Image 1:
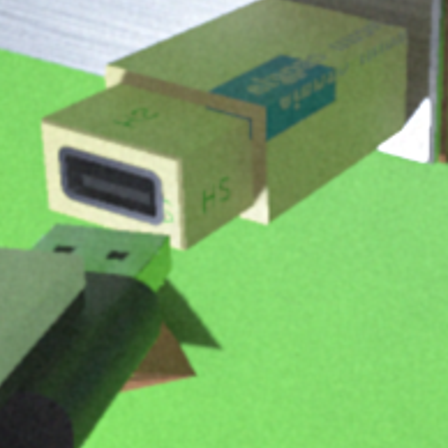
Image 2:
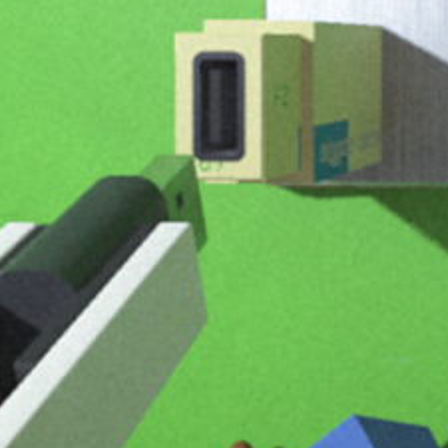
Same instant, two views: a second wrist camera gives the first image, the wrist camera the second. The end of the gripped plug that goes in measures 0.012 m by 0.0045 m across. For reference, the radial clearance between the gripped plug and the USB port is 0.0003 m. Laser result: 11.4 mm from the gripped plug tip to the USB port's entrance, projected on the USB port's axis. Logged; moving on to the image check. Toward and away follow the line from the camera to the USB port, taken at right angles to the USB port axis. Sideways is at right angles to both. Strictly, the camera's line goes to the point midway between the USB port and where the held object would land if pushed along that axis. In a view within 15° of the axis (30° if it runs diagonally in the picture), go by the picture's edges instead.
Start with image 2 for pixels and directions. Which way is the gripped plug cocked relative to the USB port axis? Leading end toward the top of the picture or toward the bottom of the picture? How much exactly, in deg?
20° up
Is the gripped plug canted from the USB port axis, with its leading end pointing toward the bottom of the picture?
No
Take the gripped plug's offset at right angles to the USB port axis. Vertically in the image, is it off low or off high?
Low
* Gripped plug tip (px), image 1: [114, 246]
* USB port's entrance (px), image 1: [110, 185]
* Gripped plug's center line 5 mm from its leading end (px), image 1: [94, 269]
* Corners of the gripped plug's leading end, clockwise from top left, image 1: [55, 221], [171, 233], [172, 271], [57, 259]
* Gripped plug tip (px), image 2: [183, 198]
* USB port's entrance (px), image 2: [219, 106]
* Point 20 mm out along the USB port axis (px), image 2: [141, 116]
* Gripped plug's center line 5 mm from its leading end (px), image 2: [166, 217]
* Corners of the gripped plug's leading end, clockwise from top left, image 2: [156, 153], [194, 153], [209, 241], [173, 241]
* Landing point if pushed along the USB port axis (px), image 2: [224, 186]
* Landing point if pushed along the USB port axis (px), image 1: [186, 202]
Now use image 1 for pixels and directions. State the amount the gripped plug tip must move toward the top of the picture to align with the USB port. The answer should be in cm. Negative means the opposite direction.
+0.6
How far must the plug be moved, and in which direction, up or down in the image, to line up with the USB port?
6 mm up
